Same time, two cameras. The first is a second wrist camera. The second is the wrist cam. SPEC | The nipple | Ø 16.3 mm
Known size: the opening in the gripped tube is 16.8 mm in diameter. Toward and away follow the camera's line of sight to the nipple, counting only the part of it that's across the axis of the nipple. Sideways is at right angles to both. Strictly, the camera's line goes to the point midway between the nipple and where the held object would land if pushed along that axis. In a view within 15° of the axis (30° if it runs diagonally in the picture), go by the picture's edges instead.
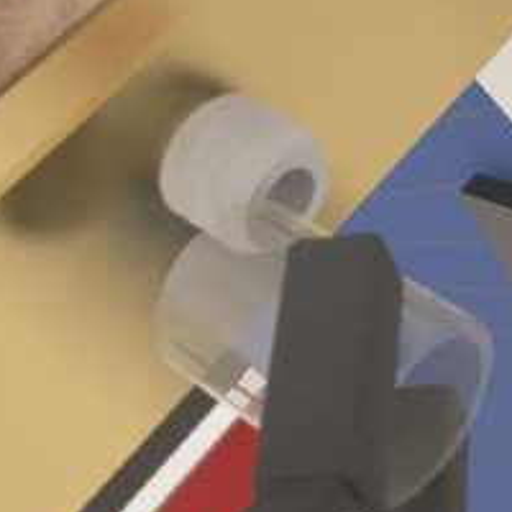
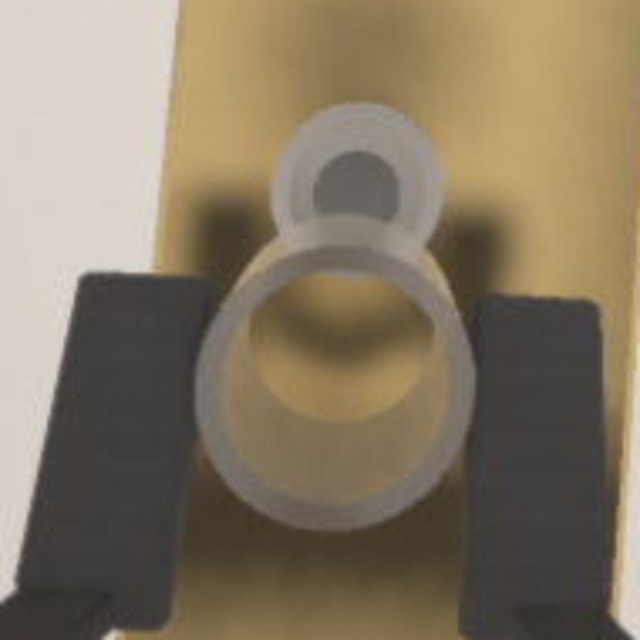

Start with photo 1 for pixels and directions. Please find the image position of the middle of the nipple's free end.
(288, 200)

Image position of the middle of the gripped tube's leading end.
(229, 284)

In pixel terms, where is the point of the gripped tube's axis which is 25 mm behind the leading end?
(397, 393)

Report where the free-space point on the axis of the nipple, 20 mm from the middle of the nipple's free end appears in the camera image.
(415, 278)

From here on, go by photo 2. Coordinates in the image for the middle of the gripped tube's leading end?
(342, 327)

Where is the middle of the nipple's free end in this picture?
(357, 194)

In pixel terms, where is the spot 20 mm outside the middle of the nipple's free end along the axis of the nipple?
(355, 217)

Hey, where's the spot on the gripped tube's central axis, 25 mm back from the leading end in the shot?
(337, 376)

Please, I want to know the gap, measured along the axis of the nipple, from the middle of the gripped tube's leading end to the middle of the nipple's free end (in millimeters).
2.4 mm

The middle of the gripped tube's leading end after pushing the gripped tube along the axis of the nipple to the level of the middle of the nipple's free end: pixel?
(342, 323)

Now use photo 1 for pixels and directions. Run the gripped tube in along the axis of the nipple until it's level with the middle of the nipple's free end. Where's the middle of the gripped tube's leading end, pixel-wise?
(215, 274)

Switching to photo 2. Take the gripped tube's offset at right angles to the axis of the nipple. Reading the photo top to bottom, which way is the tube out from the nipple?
Toward the bottom

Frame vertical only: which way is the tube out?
Toward the bottom

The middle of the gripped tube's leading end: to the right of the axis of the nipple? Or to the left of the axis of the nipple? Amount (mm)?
Left, 1.2 mm

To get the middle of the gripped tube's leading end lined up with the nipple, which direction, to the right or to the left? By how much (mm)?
Right, 1.2 mm

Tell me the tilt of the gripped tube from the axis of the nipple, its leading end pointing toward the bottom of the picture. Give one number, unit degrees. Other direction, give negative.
+1

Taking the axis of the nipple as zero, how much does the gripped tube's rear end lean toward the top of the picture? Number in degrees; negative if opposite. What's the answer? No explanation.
+1

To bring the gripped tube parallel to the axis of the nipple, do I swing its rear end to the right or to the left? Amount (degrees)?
0 degrees
